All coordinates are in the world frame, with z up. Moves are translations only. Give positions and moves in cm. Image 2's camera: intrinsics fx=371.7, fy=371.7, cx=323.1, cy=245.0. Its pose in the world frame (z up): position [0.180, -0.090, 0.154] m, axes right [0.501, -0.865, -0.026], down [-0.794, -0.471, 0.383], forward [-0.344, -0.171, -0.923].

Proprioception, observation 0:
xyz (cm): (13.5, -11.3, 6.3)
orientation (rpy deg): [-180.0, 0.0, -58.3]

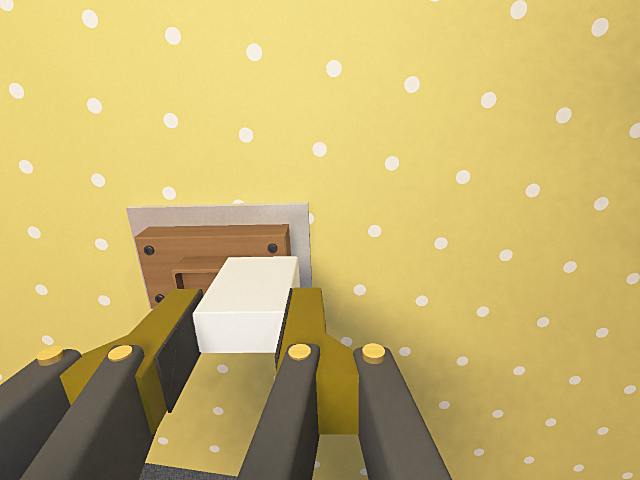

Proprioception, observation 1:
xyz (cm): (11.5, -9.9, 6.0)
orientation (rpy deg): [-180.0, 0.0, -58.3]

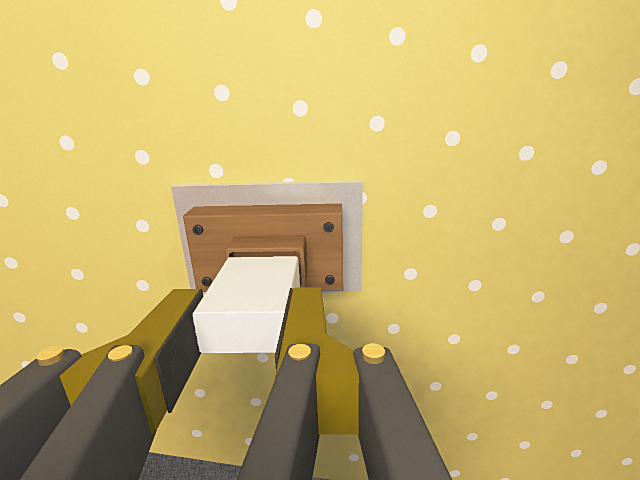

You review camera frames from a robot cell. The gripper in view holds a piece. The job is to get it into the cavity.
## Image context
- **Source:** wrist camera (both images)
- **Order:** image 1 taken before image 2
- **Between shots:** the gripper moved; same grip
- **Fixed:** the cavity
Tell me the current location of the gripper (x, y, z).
(11.5, -9.9, 6.0)

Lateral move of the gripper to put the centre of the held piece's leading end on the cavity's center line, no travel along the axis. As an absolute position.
(11.5, -9.9, 6.0)
